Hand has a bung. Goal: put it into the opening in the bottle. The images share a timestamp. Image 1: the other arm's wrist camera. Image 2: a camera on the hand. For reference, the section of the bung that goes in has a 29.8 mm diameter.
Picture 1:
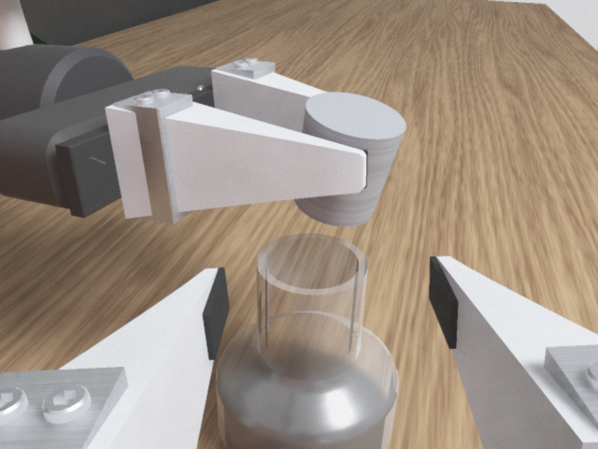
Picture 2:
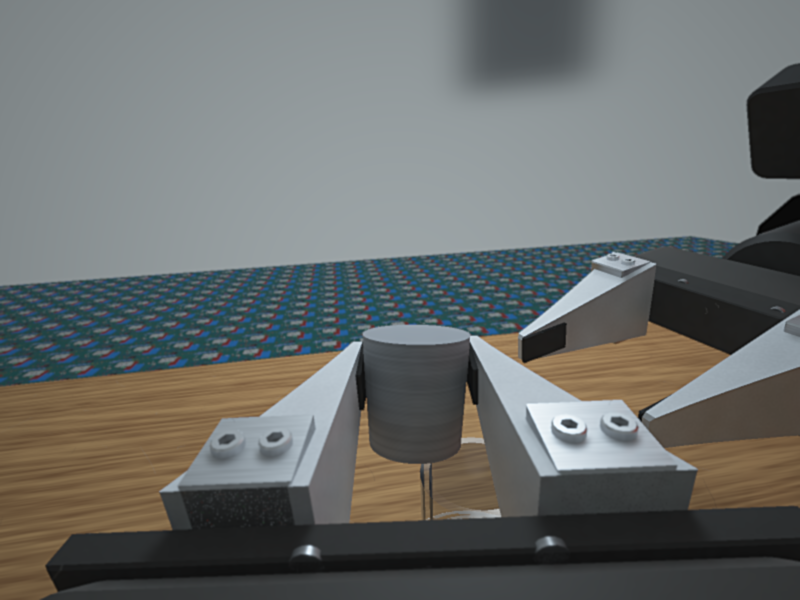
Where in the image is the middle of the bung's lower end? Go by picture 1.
[333, 202]
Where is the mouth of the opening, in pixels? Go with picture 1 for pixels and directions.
[312, 261]
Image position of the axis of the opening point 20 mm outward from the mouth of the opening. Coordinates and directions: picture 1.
[314, 206]
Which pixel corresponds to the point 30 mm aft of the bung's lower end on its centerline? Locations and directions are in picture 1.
[353, 123]
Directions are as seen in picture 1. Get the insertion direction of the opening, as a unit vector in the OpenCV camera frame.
[-0.03, 0.88, 0.47]
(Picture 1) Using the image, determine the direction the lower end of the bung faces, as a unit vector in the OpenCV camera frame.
[-0.18, 0.81, 0.56]
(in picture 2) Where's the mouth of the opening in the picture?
[477, 472]
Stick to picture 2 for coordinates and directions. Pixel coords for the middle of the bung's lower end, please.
[415, 441]
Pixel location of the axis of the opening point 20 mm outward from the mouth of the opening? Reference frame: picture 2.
[478, 416]
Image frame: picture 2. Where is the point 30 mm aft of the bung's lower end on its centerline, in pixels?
[416, 344]
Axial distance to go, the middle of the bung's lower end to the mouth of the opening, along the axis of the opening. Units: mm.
12.7 mm
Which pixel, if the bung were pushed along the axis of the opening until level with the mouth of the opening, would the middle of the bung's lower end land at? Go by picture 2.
[416, 476]
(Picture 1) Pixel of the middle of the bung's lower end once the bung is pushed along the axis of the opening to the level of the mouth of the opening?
[331, 234]
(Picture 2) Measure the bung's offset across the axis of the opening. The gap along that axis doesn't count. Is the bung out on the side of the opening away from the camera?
No
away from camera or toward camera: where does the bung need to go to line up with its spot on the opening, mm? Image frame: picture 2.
away from camera, 2.5 mm
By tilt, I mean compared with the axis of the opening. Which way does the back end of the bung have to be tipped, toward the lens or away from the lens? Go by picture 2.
Toward the lens
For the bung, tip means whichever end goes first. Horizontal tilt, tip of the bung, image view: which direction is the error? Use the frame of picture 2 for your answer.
Left
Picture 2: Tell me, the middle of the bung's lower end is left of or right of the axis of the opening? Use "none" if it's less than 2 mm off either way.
left
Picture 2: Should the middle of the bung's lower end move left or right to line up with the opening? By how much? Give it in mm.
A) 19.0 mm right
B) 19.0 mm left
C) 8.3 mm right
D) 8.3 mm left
A
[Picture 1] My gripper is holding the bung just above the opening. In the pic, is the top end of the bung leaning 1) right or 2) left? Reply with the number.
1
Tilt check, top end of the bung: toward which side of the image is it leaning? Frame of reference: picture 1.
Right
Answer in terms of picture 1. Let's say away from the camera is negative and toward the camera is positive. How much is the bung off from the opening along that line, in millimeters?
-18.2 mm
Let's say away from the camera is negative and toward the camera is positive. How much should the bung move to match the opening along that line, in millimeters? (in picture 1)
+18.2 mm
